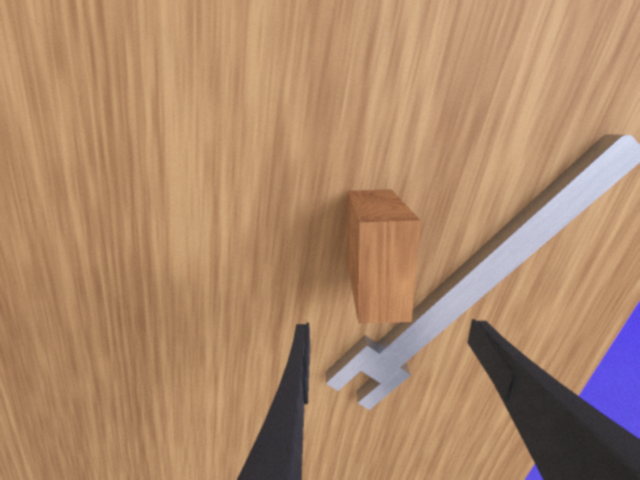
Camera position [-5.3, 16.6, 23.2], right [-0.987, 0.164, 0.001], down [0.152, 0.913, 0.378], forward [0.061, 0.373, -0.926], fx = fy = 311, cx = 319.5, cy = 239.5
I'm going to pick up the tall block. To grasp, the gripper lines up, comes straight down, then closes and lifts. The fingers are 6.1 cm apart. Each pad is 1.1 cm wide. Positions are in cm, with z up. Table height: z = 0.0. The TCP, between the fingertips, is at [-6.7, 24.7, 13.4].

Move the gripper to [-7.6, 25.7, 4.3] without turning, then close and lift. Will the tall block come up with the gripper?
Yes

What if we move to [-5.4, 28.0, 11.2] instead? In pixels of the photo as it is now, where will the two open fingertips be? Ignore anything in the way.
[297, 360] and [421, 357]

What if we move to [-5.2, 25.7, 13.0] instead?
[279, 349] and [428, 347]
